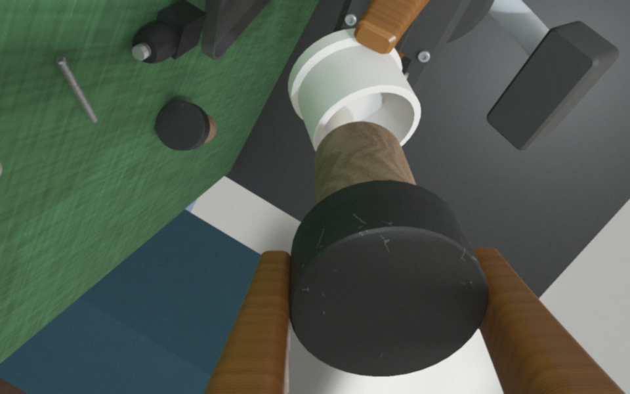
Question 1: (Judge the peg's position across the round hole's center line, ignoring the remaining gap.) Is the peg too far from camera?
Yes

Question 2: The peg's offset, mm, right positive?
-6 mm

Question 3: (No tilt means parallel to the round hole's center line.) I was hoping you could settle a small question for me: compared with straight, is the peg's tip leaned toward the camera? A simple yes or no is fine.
No

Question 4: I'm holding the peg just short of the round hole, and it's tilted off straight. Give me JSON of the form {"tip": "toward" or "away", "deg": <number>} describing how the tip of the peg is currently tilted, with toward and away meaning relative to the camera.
{"tip": "away", "deg": 28}

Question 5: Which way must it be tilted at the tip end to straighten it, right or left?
left
